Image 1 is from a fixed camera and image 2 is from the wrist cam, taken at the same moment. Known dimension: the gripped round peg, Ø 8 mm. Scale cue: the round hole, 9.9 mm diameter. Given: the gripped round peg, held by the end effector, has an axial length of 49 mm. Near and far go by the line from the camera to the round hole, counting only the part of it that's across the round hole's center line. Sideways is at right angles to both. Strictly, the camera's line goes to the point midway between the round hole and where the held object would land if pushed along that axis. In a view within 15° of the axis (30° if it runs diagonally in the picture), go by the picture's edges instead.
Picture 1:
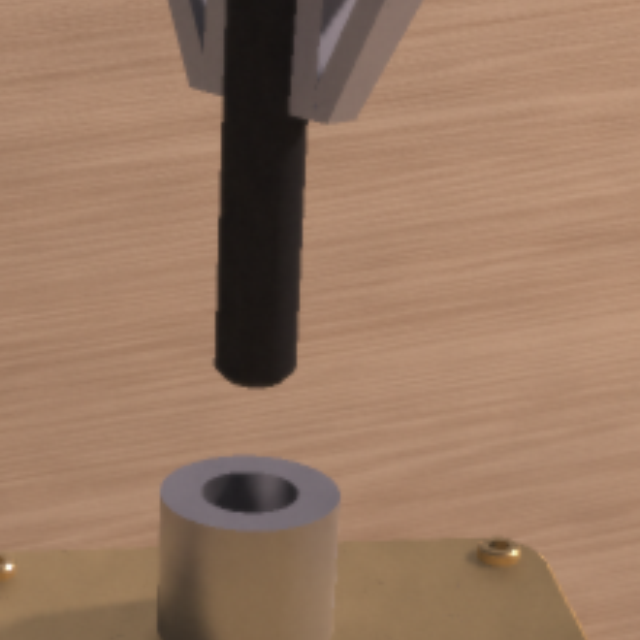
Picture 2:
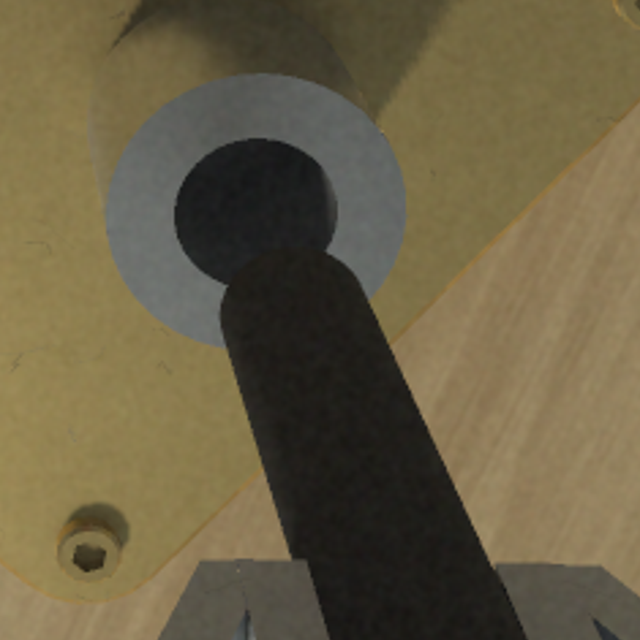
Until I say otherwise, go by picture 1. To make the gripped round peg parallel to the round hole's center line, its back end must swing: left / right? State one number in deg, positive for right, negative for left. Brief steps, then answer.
Leading end at [254, 377]
30 mm back along its center line: [266, 76]
If it were straight, that would be at [267, 77]
The difference has a component of 0.7 px left
At about 10.78 px/mm, that's 0.7 / 10.78 = 0.1 mm
Its back end leans asin(0.1 / 30) = 0° that way
Answer: 0
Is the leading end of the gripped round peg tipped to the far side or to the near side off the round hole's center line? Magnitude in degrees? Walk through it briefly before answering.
If it were straight, the gripped round peg would be seen about 68° from end-on
It's seen about 68° from end-on
Its back end leans 68 - 68 = 0°
Answer: 0°
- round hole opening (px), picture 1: [249, 492]
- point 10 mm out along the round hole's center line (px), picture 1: [253, 400]
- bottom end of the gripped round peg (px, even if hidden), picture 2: [289, 305]
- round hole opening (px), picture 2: [255, 214]
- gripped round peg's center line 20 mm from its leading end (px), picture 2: [363, 496]
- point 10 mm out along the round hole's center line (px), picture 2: [282, 285]
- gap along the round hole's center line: 12.5 mm
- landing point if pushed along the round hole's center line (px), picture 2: [255, 214]
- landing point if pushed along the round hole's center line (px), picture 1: [250, 492]
